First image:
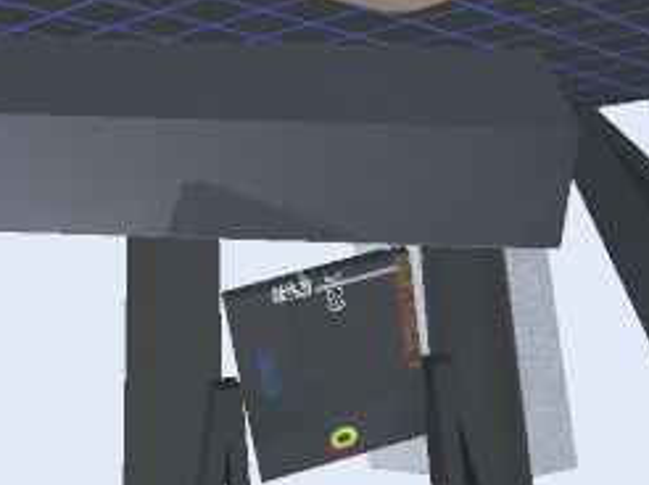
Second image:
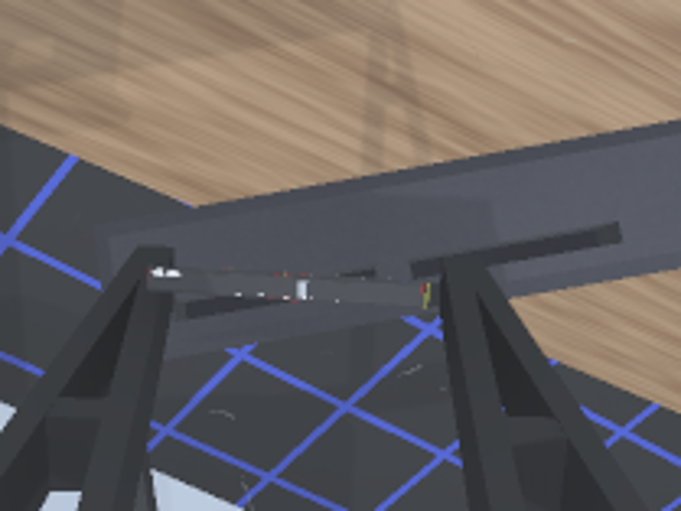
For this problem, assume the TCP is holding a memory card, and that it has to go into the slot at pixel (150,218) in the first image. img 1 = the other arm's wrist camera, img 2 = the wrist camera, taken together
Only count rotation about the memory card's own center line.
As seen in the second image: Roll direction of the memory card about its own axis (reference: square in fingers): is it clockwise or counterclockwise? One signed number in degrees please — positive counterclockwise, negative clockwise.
-2
